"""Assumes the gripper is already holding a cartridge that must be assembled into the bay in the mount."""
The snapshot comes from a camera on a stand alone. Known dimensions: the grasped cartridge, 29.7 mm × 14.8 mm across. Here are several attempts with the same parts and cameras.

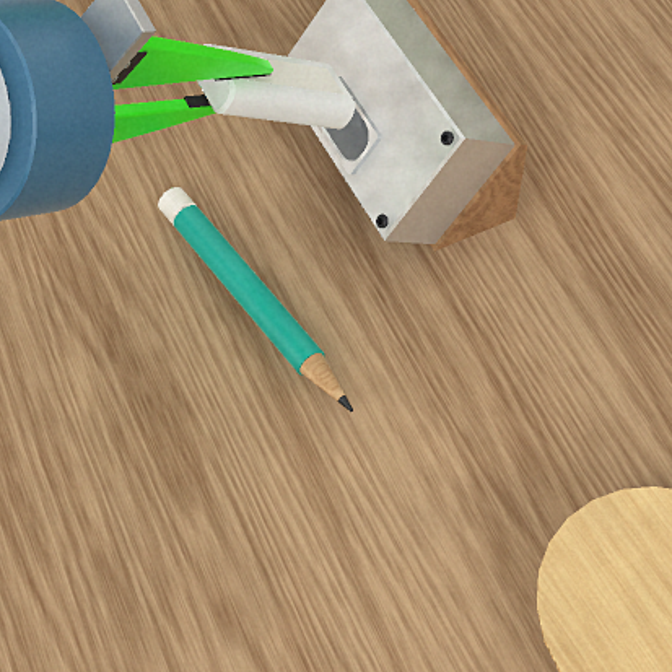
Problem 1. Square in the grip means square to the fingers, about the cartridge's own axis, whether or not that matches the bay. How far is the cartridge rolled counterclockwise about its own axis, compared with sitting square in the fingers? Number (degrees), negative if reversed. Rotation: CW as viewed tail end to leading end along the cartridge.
10
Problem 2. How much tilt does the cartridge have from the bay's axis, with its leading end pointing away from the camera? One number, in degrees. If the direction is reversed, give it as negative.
0
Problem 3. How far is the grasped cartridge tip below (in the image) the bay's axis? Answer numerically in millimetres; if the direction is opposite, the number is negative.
-10.9
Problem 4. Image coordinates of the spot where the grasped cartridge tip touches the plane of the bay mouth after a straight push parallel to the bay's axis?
(373, 101)

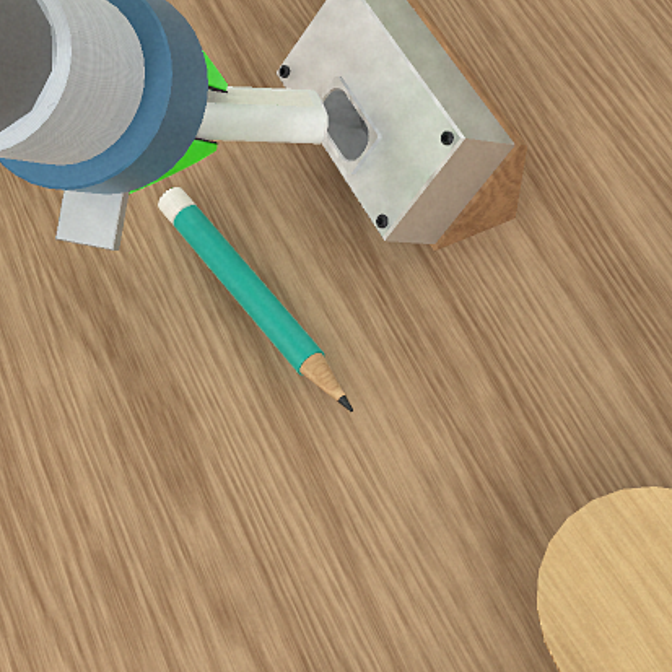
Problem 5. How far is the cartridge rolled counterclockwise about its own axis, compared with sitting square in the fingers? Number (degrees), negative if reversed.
-24
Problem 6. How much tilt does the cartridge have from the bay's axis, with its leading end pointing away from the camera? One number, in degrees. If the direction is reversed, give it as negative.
-30
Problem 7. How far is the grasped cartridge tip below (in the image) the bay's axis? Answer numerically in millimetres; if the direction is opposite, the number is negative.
-2.1
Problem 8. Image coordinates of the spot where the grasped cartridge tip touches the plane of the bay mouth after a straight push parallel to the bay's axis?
(349, 120)

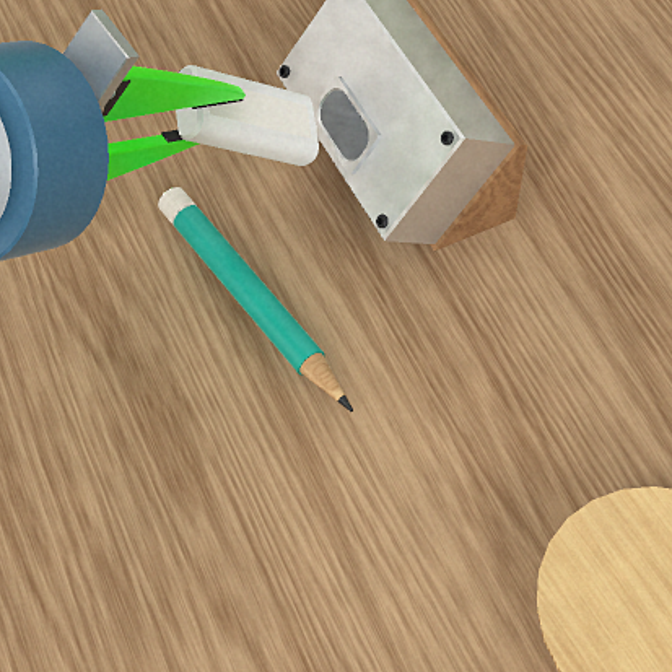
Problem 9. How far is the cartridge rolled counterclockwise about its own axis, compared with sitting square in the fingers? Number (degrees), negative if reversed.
-21
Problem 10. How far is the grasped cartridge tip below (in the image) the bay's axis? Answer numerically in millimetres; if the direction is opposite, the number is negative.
4.5
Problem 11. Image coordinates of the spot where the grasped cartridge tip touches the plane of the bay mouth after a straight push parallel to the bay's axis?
(335, 134)

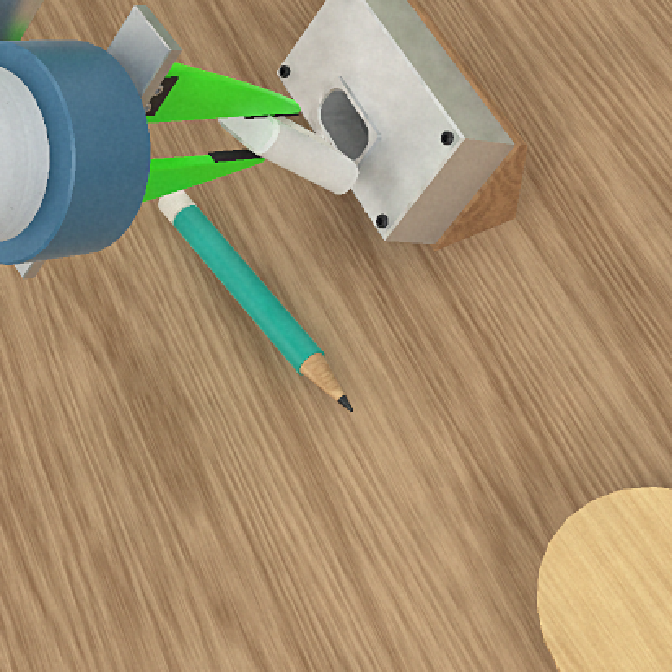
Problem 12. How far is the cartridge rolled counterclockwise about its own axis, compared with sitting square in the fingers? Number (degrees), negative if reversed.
14
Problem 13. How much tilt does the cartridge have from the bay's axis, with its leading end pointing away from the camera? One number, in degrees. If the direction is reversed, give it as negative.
14
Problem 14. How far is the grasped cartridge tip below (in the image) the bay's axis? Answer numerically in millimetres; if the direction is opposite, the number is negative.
17.4
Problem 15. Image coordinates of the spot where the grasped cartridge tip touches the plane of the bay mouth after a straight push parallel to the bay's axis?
(351, 168)
